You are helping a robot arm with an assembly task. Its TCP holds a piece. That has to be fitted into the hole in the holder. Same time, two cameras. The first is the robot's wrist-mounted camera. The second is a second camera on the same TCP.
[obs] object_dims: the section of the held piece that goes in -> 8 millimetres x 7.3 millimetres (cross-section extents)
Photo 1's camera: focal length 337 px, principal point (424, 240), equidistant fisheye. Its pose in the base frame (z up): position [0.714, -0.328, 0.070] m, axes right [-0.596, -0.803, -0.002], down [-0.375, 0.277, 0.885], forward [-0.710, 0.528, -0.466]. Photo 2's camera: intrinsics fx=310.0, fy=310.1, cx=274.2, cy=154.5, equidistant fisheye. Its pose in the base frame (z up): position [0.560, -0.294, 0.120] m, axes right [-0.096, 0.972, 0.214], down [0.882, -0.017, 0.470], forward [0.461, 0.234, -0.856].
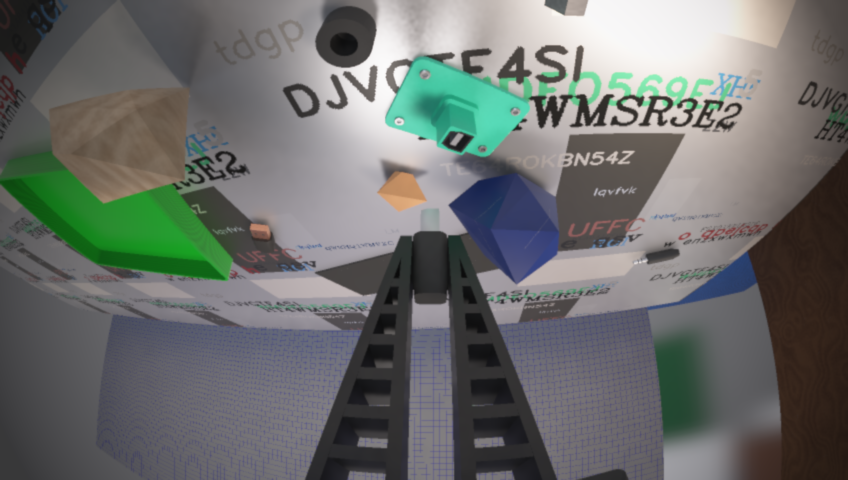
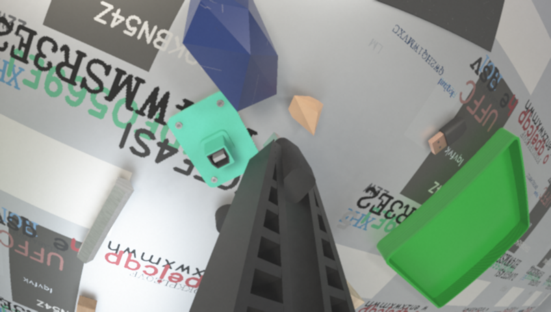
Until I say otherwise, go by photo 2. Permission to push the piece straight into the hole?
Not yet. Turn the piece 25° clockwise, as seen from its tail end. Move the piece 27.4 mm to the left and 8.3 mm further from the camera. Then guide it straight in.
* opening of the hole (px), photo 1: (456, 141)
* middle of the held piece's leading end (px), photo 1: (429, 213)
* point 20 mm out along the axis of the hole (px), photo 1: (460, 184)
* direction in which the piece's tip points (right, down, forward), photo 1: [0.00, -0.88, 0.47]
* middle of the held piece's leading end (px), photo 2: (274, 142)
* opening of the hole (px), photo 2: (219, 158)
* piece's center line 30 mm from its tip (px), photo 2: (291, 177)
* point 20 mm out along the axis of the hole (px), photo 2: (222, 180)
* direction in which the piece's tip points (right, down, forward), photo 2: [-0.21, -0.47, 0.86]
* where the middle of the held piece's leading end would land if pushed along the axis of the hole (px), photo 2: (268, 129)
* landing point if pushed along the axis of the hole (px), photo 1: (429, 185)
